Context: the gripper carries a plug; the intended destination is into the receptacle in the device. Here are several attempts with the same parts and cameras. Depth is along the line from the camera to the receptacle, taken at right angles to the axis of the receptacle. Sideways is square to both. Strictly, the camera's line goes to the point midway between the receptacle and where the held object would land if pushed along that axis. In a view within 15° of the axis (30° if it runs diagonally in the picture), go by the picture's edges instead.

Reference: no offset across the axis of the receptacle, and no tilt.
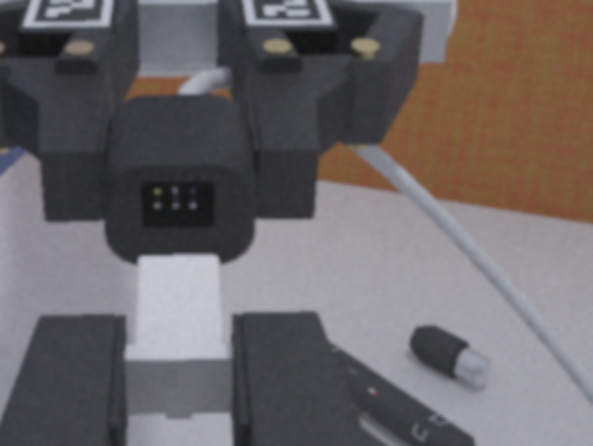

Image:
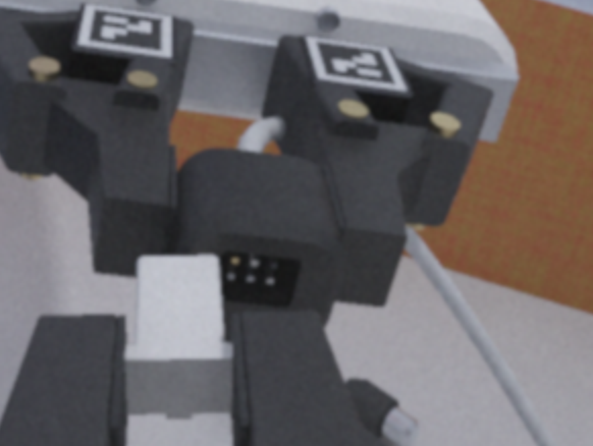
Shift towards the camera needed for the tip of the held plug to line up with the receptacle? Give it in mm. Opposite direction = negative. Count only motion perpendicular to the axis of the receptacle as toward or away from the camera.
-1
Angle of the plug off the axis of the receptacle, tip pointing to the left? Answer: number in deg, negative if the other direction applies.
0
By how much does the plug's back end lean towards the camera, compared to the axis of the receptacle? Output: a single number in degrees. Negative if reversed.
0
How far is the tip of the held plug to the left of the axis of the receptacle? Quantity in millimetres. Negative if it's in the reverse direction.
10

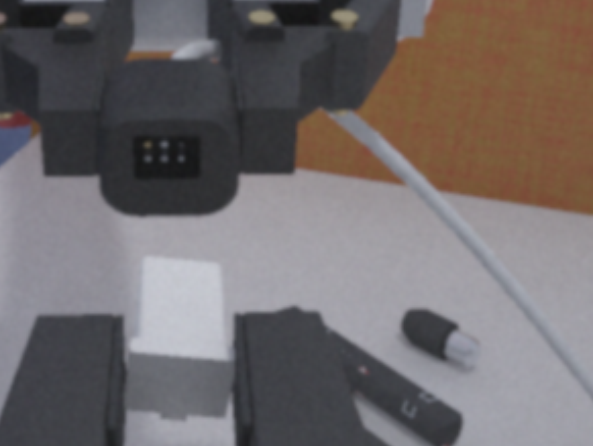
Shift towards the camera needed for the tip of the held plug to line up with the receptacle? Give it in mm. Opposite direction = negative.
1
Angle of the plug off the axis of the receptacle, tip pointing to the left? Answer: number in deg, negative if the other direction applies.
0
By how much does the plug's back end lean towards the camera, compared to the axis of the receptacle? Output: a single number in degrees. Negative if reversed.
3
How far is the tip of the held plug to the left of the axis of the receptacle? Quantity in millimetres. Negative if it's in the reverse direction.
-2

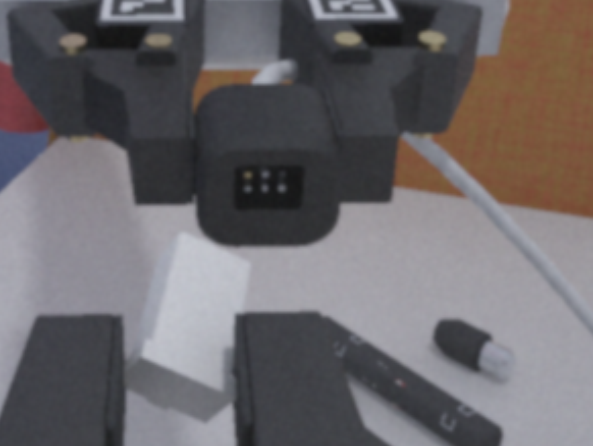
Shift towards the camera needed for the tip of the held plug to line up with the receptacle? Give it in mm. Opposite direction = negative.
-6
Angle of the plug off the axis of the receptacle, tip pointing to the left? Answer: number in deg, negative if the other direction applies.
-14
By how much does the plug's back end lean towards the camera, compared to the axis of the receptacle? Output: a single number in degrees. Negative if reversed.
-14
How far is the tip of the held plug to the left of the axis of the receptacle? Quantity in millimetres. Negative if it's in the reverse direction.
9

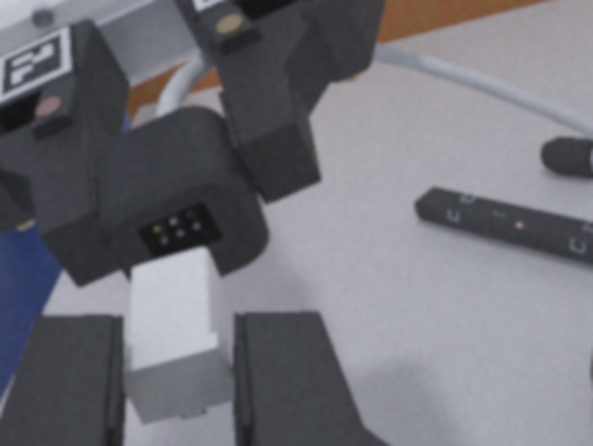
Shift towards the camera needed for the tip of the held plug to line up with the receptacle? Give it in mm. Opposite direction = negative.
-4
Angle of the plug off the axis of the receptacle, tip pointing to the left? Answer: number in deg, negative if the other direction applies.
-7
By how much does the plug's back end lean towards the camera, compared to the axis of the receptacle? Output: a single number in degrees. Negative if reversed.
5
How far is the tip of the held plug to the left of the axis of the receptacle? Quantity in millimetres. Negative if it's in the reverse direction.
1

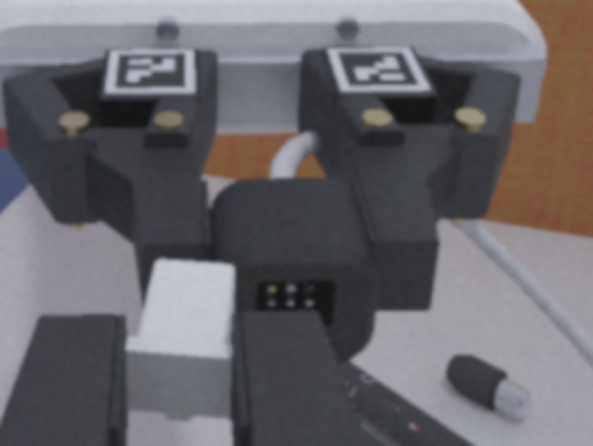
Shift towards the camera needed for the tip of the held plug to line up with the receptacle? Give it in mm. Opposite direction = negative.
-7
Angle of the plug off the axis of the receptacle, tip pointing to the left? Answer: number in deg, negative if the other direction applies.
-7
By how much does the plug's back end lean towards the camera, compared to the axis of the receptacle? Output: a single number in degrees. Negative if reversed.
6
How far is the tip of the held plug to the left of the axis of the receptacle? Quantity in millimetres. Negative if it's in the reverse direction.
12

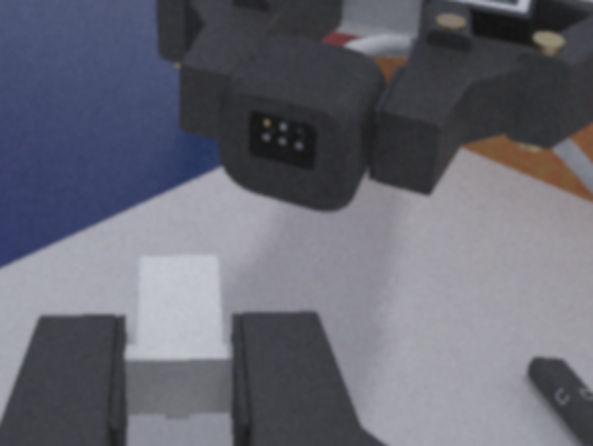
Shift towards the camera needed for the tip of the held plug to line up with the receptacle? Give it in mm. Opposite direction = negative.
6
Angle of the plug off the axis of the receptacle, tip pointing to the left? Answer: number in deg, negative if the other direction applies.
23
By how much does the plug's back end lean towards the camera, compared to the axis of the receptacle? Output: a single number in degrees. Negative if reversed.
13
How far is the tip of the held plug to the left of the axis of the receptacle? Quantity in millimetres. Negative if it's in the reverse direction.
1

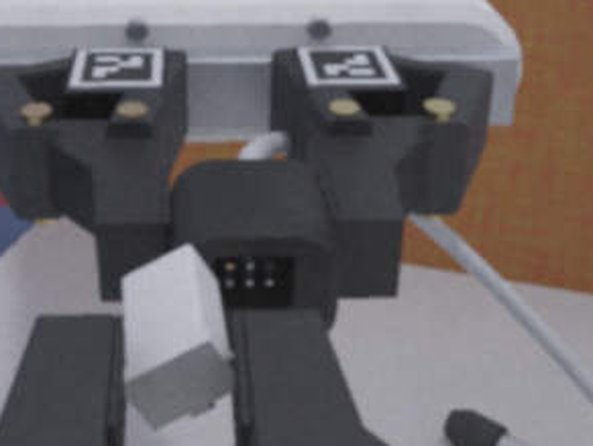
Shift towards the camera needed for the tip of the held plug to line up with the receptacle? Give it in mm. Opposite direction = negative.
-2
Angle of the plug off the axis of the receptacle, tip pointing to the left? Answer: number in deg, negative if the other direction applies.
4
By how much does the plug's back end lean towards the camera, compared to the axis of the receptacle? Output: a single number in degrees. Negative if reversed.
-4
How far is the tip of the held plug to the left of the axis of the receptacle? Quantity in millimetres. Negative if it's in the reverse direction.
10
